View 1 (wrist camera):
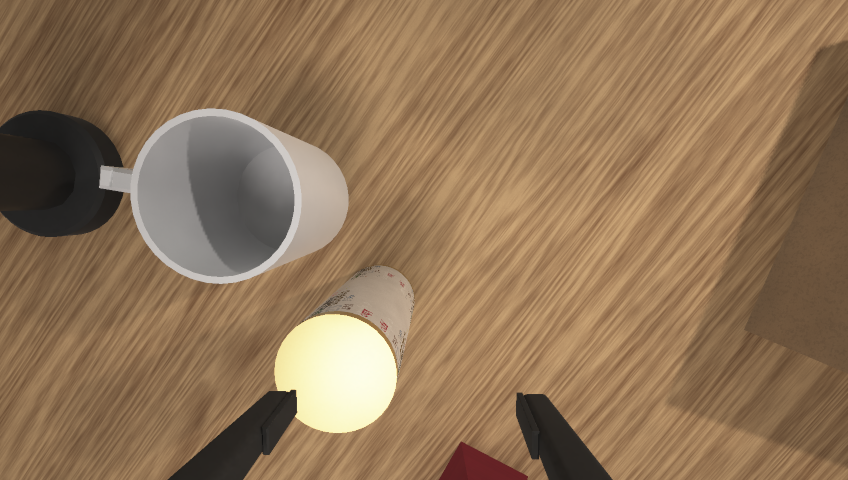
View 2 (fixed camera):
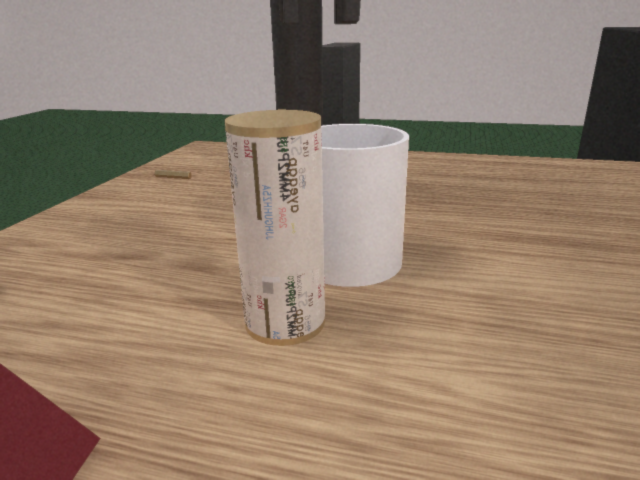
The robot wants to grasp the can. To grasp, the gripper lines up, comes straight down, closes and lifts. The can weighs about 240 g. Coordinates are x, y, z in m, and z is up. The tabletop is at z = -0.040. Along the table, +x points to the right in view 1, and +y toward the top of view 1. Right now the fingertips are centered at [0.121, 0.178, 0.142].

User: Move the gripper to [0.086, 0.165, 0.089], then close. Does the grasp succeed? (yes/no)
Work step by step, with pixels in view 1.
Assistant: Open fingertips: [261, 371] and [412, 372]
Their height above the table: 0.129 m
Way in: clear.
The fingers overlap it by 0.005 m from their tips.
Width at the pads: 0.052 m
Once gripped, the pads press on it head-on.
Weight: about 240 g
Center of mass: [363, 326], 0.004 m horizontally from the middle of where it's gripped
The pads can hold that.
Answer: yes

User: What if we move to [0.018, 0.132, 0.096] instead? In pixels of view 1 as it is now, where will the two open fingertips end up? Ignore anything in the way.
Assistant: [105, 446] and [254, 449]

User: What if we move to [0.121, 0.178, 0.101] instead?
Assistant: [332, 351] and [496, 352]

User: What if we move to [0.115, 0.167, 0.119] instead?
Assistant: [304, 400] and [486, 402]

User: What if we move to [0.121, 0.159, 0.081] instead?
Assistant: [344, 376] and [489, 378]

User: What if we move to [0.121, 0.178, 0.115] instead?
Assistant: [321, 366] and [502, 367]

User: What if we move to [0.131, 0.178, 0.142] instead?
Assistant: [330, 401] and [550, 404]

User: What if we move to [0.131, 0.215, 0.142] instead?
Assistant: [327, 282] and [553, 283]

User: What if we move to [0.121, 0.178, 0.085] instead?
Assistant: [340, 338] and [491, 340]
